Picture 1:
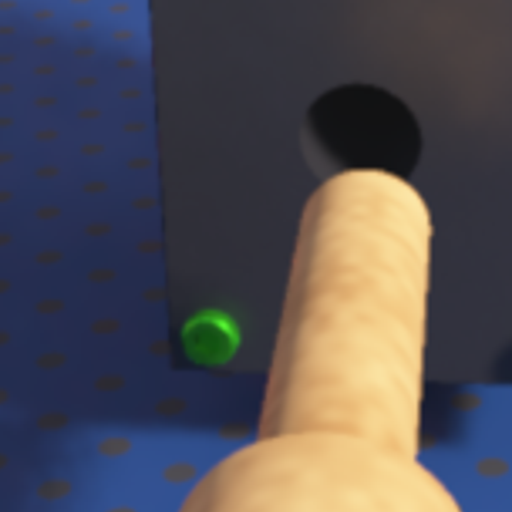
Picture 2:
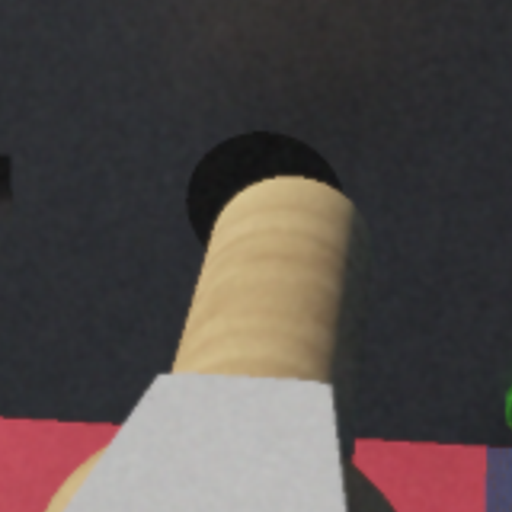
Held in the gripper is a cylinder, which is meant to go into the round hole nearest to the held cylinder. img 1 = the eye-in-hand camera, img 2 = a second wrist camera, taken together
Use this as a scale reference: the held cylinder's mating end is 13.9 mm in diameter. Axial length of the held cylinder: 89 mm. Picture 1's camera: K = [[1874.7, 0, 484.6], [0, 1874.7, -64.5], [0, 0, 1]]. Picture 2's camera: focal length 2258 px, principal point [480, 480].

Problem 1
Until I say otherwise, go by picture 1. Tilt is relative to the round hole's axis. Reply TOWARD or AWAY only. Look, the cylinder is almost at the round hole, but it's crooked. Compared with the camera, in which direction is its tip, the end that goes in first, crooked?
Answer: AWAY

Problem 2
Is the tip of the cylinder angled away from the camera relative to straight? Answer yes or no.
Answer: yes

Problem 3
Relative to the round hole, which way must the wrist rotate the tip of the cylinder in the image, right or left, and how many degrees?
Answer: Right, 5 degrees

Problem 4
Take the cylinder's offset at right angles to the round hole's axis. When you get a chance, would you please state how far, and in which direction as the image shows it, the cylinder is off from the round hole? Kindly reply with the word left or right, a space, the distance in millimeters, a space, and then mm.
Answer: right 3.7 mm

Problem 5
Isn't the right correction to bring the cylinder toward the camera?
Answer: Yes
